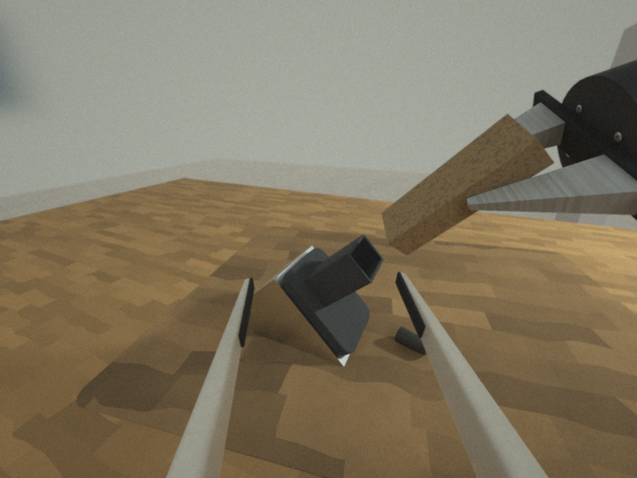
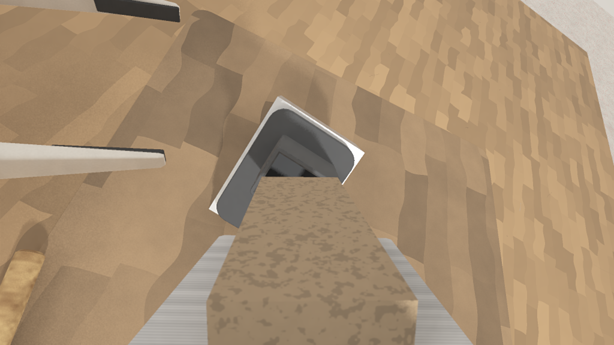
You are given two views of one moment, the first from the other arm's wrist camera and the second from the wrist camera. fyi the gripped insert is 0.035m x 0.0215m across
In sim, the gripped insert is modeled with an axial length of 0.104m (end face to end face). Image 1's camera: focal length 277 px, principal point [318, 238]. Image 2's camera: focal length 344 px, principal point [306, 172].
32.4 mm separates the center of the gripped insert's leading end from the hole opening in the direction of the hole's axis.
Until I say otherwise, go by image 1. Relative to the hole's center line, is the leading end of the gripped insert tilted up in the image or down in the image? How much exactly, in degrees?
Down, 3°
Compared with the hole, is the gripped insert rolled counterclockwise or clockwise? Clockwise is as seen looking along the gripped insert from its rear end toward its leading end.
Counterclockwise
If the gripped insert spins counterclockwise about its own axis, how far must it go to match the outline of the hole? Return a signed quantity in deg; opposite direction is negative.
-32
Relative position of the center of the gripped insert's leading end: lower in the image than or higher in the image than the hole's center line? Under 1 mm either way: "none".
Higher
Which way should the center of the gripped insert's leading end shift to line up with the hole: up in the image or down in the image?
Down
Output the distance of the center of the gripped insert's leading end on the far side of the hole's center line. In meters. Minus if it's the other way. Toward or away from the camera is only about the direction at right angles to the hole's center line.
-0.0027
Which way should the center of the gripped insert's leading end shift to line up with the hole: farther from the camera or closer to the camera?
Farther
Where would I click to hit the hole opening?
[367, 256]
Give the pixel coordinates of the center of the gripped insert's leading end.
[393, 233]
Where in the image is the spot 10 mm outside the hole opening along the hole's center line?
[376, 251]
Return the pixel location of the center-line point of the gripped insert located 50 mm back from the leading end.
[449, 194]
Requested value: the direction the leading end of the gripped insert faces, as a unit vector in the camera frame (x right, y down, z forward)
[-0.62, 0.54, 0.57]
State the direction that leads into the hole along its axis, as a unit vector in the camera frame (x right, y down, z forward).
[-0.66, 0.49, 0.56]
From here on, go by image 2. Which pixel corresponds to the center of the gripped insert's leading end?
[299, 199]
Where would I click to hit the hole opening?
[297, 190]
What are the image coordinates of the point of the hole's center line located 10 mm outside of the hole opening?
[296, 196]
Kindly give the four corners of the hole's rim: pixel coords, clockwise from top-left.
[279, 153], [338, 190], [313, 226], [255, 191]
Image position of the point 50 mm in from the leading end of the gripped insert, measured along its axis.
[302, 240]
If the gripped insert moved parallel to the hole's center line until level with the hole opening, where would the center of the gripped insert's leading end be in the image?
[299, 181]
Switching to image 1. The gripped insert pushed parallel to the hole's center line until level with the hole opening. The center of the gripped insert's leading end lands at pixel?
[363, 252]
